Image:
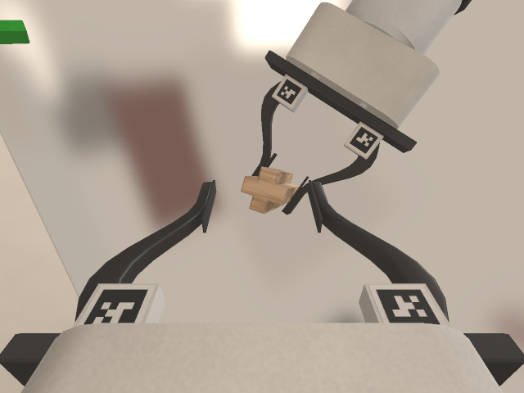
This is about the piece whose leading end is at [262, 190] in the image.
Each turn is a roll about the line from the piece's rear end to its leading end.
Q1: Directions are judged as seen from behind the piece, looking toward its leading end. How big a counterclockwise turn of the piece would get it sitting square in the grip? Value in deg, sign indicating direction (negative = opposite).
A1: +18
